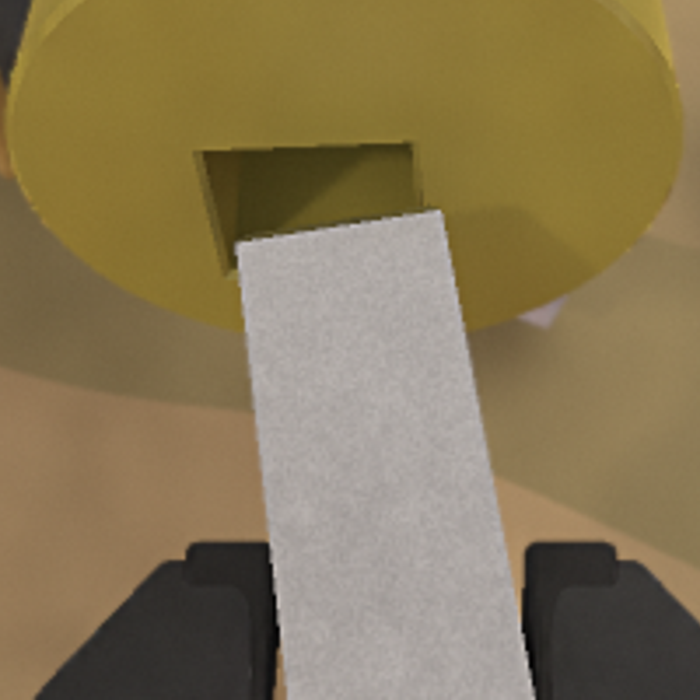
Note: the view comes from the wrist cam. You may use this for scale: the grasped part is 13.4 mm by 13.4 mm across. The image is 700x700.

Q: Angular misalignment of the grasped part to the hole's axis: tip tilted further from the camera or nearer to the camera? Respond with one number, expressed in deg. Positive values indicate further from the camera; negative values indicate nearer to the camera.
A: -18

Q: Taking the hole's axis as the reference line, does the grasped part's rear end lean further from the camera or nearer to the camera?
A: further

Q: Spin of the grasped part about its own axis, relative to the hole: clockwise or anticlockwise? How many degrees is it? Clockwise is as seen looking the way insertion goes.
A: 3° clockwise

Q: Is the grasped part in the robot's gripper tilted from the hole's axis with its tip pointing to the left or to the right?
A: left

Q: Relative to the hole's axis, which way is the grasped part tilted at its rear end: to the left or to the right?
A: right

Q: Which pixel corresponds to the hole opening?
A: (316, 214)

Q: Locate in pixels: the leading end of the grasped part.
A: (338, 246)

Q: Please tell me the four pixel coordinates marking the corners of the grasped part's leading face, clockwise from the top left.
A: (244, 235), (429, 205), (422, 257), (256, 284)

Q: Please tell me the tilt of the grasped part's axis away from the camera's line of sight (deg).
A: 74

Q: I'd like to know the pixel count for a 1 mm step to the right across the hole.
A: 13.9

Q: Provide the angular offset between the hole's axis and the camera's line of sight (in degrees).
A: 54

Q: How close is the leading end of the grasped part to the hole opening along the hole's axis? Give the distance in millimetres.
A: 4 mm

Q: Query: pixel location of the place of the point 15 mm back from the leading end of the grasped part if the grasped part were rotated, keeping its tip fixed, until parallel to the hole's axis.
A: (331, 456)

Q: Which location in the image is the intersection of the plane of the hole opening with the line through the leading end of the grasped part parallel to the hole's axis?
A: (340, 199)

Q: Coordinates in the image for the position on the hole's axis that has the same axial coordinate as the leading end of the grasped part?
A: (313, 262)
